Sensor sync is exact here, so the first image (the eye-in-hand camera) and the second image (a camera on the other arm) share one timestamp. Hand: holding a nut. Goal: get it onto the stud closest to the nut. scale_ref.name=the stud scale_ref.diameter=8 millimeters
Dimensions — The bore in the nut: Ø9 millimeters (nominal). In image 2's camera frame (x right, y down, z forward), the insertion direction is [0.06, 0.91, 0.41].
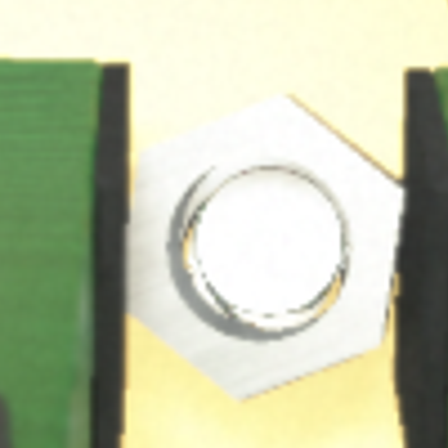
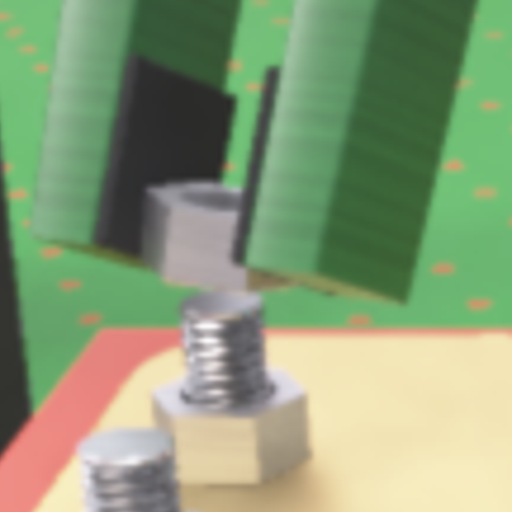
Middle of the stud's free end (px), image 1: [269, 240]
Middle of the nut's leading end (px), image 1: [270, 238]
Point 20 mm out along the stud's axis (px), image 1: [283, 193]
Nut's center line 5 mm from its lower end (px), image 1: [262, 245]
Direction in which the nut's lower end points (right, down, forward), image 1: [0.09, 0.06, 0.99]
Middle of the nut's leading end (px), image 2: [219, 274]
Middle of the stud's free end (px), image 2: [220, 301]
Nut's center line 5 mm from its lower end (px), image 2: [224, 220]
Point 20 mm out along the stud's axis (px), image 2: [201, 85]
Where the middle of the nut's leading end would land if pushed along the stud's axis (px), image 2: [221, 301]
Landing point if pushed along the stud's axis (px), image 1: [269, 243]
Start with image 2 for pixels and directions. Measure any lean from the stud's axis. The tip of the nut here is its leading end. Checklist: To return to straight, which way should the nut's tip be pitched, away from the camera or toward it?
The tip should be pitched 4° away from the camera.
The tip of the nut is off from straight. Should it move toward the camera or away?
away
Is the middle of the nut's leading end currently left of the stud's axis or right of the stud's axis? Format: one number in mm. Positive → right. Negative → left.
0.1
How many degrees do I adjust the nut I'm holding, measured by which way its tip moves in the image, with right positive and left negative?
11°
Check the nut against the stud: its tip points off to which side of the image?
Left
